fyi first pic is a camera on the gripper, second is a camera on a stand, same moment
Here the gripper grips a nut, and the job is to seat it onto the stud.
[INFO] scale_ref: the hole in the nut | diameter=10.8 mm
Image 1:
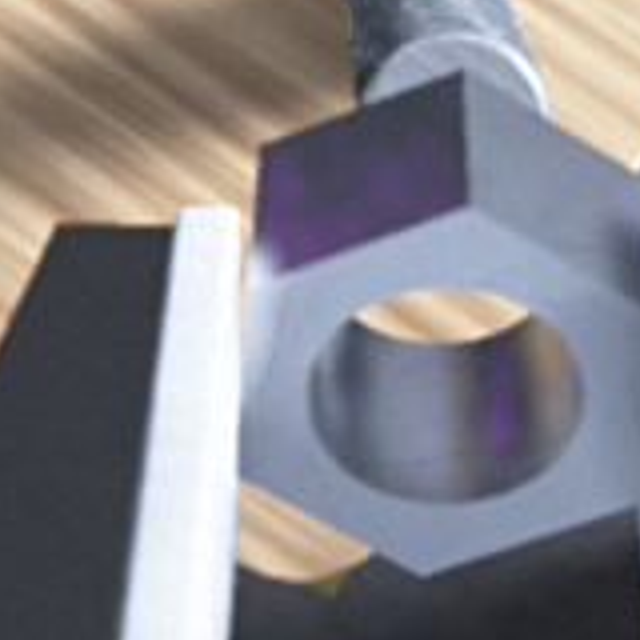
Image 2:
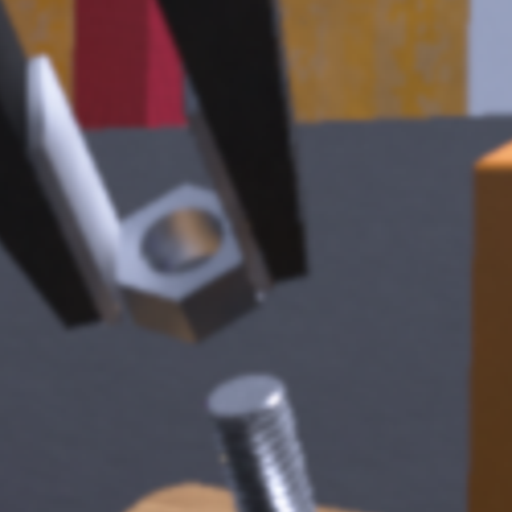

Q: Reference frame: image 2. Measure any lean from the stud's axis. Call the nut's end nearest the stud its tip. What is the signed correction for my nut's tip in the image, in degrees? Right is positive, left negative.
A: -6°
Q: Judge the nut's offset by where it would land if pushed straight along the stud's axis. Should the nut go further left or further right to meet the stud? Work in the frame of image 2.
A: right
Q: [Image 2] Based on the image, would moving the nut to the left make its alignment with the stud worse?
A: Yes
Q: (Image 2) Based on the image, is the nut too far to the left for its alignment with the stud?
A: Yes
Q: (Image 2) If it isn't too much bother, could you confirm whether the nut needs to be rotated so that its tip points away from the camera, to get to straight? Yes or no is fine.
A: No
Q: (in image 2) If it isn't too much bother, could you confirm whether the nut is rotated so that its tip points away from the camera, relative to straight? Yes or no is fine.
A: Yes
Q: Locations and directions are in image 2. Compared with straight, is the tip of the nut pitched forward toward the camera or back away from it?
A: The tip is pitched back away from the camera.
